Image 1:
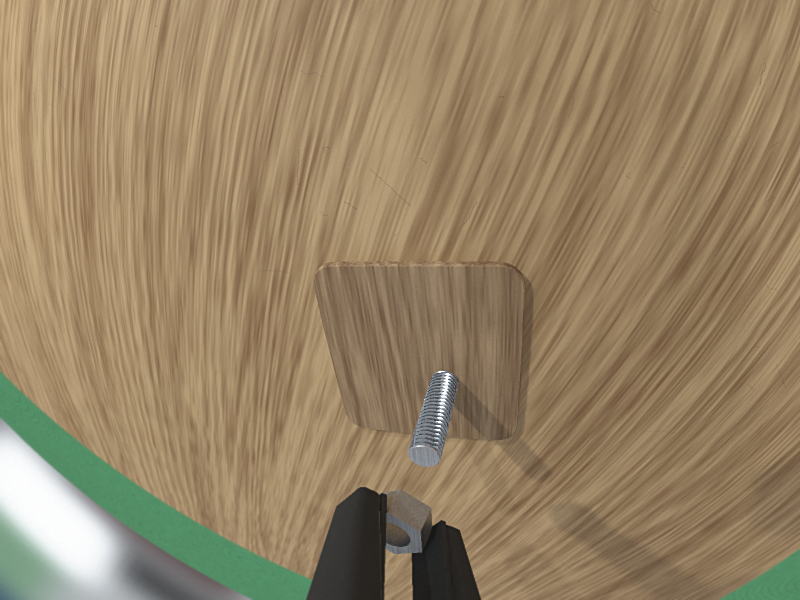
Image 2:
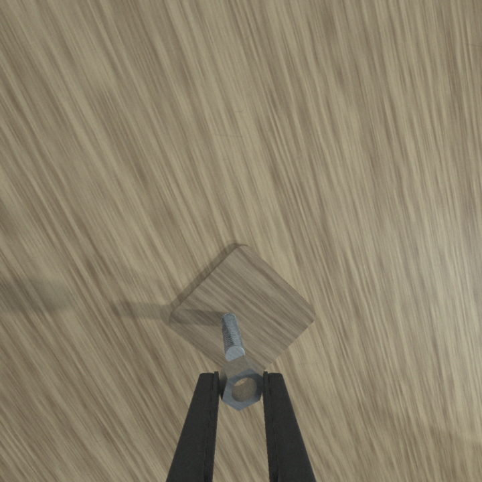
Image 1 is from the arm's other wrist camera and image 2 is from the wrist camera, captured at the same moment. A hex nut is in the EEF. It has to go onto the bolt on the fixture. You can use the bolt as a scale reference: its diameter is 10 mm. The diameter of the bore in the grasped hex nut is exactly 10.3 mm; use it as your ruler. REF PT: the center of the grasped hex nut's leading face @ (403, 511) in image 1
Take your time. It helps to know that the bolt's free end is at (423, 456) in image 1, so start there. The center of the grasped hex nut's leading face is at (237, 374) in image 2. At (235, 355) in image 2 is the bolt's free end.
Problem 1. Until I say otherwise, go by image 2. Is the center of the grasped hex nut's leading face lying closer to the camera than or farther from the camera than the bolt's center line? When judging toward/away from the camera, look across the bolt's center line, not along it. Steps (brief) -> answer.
Image 2: leading end at (237, 374), bolt at (235, 355)
Image 1: leading end at (403, 511), bolt at (423, 456)
Let g be the gap along the axis, d the offset away from image 2's camera, and s the offset to the right in image 2
s ≈ -0.3 mm
In image 2 it looks 7.4 mm out along the axis: 0.59 g + 0.81 d = 7.4
In image 1 it looks 15.9 mm out along the axis: 0.79 g - 0.57 d - 0.23 s = 15.9
Solving: g = 17.5 mm, d = -3.6 mm
Answer: closer

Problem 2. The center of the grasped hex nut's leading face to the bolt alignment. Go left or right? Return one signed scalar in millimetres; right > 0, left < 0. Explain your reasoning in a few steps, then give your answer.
Leading end at (237, 374), bolt at (235, 355)
Gap along the axis ≈ 17.5 mm
Pushed straight on, it lands at (233, 348)
Its miss has a component of 0.6 px left
Scale that way ≈ 2.07 px/mm
Offset = 0.6 / 2.07 = 0.3 mm
Answer: +0.3

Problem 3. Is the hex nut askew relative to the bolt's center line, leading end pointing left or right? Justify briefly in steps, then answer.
Leading end at (237, 374)
10 mm back along its center line: (245, 392)
If it were straight, that would be at (241, 393)
The difference has a component of 4.4 px right
At about 2.67 px/mm, that's 4.4 / 2.67 = 1.6 mm
Its rear end leans asin(1.6 / 10) = 9° that way, so its leading end points left
Answer: left
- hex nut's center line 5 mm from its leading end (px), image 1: (396, 524)
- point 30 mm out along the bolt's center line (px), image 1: (397, 546)
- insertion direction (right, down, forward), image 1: [0.25, -0.49, 0.84]
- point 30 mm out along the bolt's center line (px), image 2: (244, 406)
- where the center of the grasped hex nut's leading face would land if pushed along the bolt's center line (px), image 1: (418, 462)

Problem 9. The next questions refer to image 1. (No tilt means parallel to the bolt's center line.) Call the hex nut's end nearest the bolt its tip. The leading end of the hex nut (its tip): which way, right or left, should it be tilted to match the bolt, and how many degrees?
Left, 8°
